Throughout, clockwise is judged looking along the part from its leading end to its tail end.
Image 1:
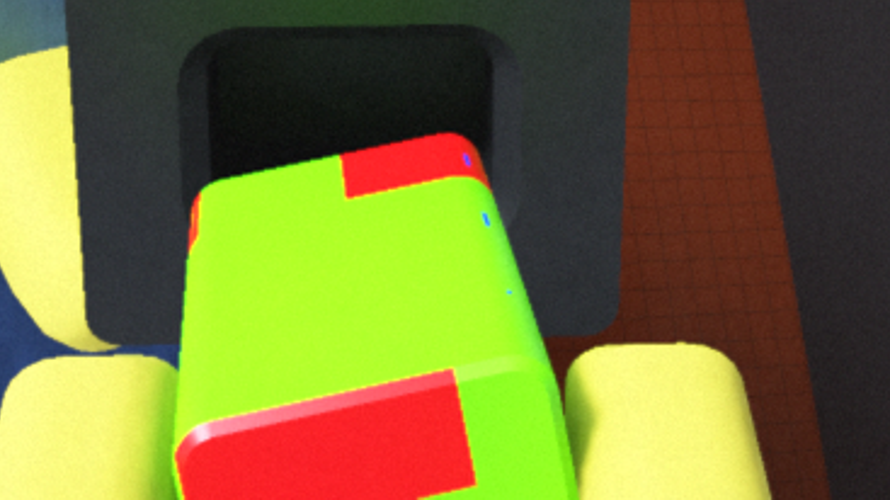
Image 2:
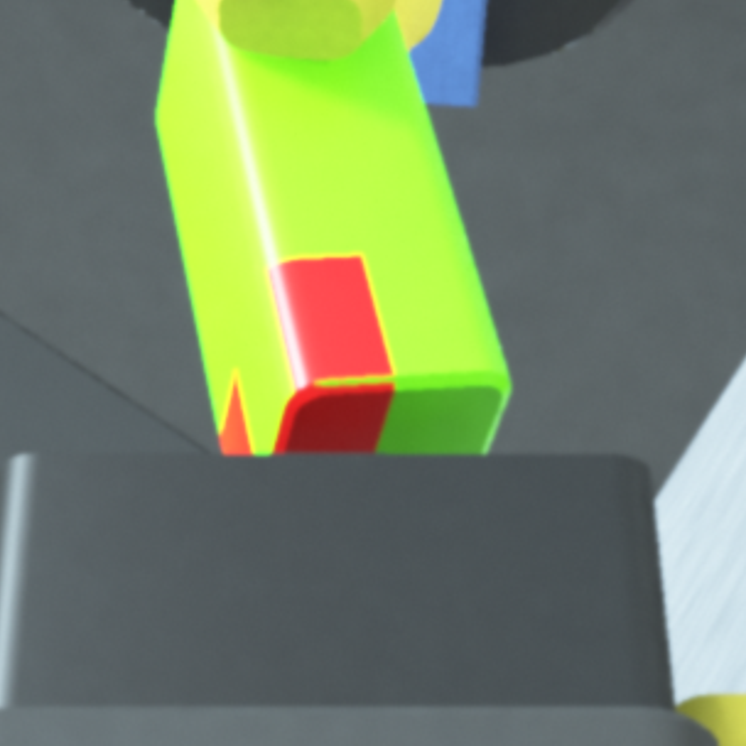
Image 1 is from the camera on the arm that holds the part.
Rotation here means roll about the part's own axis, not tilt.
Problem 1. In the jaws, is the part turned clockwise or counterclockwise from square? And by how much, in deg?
11° clockwise
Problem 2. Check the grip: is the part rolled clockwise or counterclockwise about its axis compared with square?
clockwise
